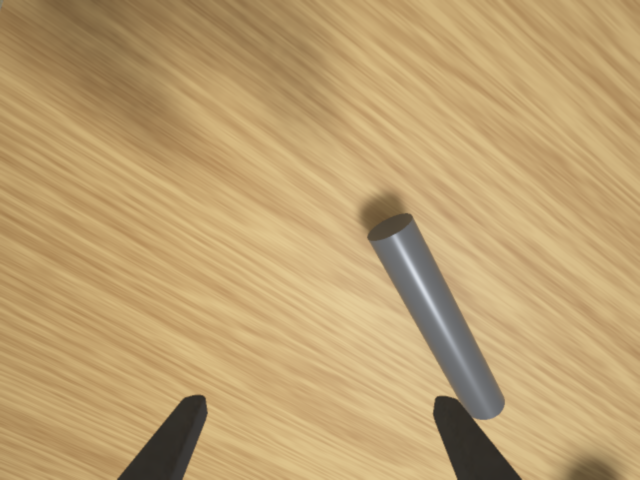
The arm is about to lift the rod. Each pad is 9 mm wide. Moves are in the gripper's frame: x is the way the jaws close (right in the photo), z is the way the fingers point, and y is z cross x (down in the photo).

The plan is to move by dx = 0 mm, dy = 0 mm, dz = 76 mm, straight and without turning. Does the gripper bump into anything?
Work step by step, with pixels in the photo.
Path of the gripper's tip: (320, 405) to (320, 280)
Height above the table: 113 mm to 37 mm
Nothing is in the way.
Answer: No

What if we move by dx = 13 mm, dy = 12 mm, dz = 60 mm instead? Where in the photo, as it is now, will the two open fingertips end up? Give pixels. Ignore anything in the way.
(281, 319) and (416, 320)

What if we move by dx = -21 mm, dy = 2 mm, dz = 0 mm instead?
(128, 410) and (353, 411)

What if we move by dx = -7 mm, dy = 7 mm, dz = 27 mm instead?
(213, 360) and (386, 360)

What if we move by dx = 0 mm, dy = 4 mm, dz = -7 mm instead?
(199, 440) and (440, 441)

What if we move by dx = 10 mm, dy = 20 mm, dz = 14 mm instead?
(259, 417) and (444, 418)

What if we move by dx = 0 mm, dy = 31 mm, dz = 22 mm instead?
(235, 424) and (404, 424)

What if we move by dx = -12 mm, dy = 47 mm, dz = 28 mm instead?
(212, 441) and (367, 442)
